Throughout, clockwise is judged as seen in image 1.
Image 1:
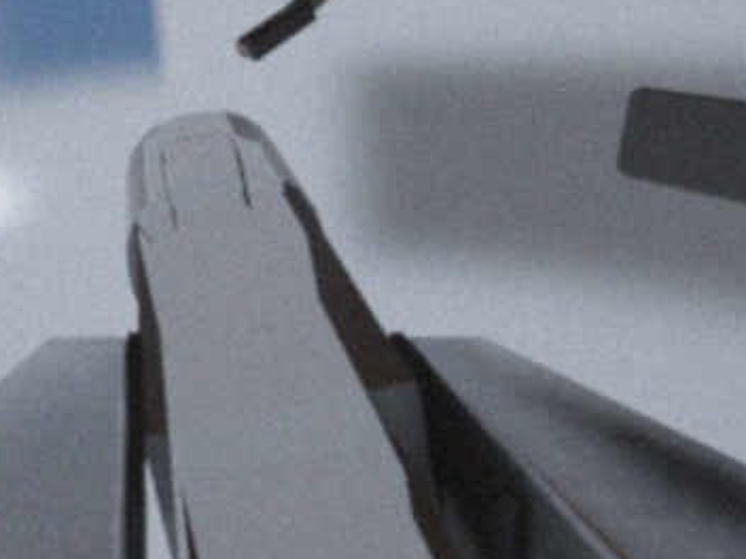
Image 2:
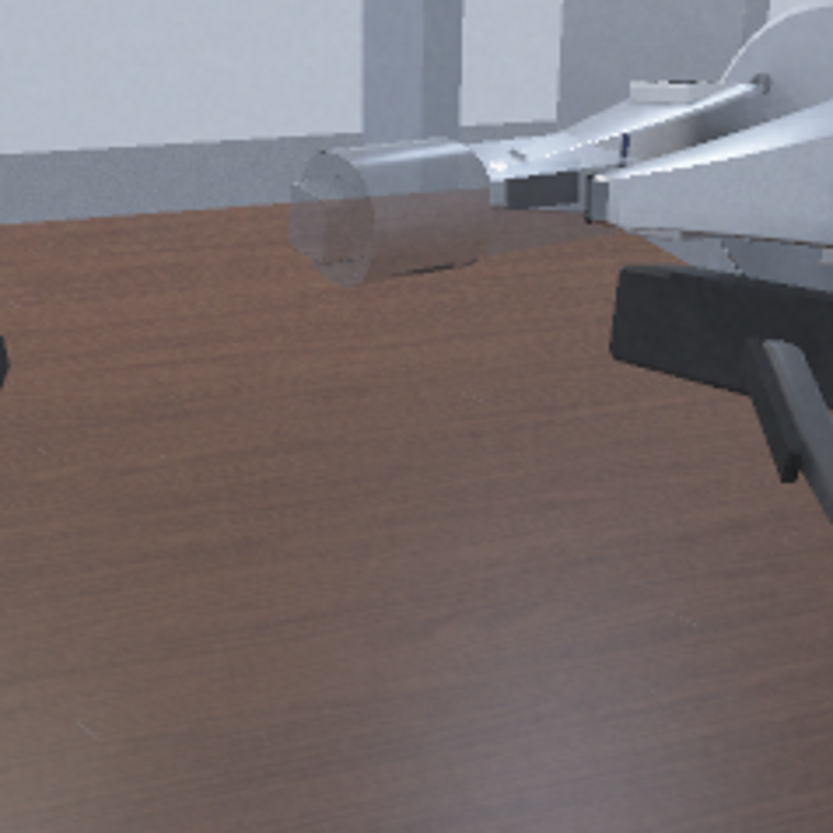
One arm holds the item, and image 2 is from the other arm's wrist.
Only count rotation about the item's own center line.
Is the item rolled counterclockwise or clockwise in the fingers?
Counterclockwise
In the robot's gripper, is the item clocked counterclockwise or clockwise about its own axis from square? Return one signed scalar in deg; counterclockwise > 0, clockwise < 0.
13
